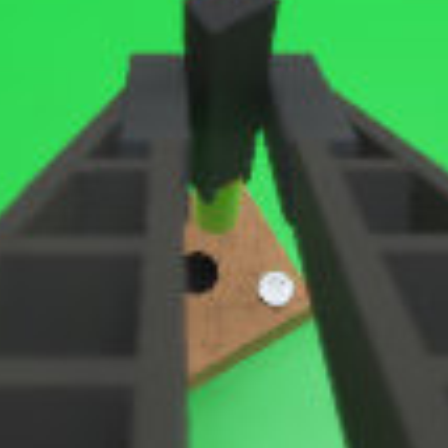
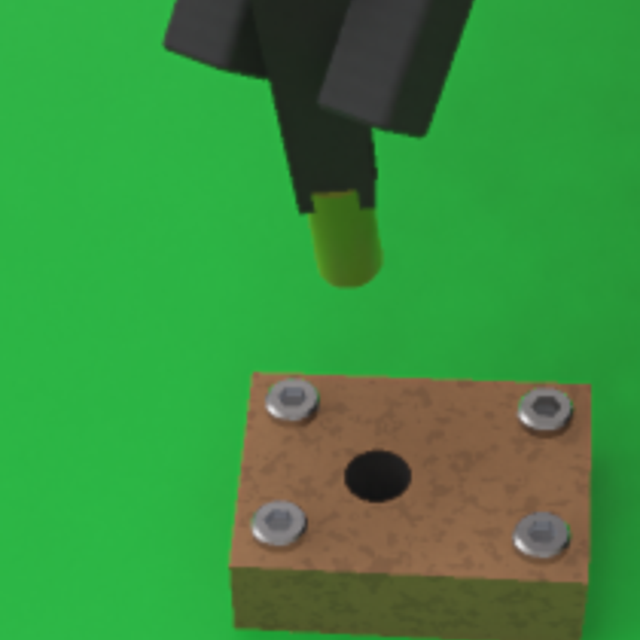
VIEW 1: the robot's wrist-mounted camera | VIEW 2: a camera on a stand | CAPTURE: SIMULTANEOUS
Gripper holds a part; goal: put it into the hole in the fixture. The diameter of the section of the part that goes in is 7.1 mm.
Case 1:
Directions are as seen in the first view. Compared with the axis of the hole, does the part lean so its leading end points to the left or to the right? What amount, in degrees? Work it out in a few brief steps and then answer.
Leading end at [216, 214]
50 mm back along its center line: [229, 29]
If it were straight, that would be at [209, 72]
The difference has a component of 23.1 px to the right
At about 8.26 px/mm, that's 23.1 / 8.26 = 2.8 mm
Its top leans asin(2.8 / 50) = 3° that way, so its leading end points to the left
Answer: 3° left
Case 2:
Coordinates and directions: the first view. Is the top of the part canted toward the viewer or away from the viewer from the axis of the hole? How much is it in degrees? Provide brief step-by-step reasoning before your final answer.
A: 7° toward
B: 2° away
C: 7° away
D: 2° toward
Leading end at [216, 214]
50 mm back along its center line: [229, 29]
If it were straight, that would be at [209, 72]
The difference has a component of 42.4 px away from the viewer
At about 7.29 px/mm, that's 42.4 / 7.29 = 5.8 mm
Its top leans asin(5.8 / 50) = 7° that way, so its leading end points toward the viewer
Answer: C
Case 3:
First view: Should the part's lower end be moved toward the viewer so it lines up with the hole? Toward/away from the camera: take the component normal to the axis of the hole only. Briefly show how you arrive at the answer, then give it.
The first view: leading end at [216, 214], hole at [197, 272]
The second view: leading end at [350, 264], hole at [377, 476]
Let g be the gap along the axis, d the offset away from the first view's camera, and s the offset to the right in the first view
s ≈ 4.0 mm
In the first view it looks 8.6 mm out along the axis: 0.29 g + 0.96 d - 0.03 s = 8.6
In the second view it looks 22.9 mm out along the axis: 0.63 g - 0.68 d + 0.37 s = 22.9
Solving: g = 33.0 mm, d = -0.9 mm
Answer: No
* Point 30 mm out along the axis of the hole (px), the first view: [191, 218]
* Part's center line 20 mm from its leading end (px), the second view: [328, 136]
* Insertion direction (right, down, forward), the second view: [0.08, 0.55, 0.83]
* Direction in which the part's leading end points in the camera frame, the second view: [0.19, 0.48, 0.85]
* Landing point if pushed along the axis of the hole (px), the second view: [351, 459]
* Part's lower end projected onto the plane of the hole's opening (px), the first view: [218, 275]
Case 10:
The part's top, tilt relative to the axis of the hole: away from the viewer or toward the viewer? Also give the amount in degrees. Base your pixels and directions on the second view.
4° toward
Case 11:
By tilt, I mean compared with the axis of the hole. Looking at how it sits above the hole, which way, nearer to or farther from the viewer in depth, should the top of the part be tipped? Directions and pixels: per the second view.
Away from the viewer
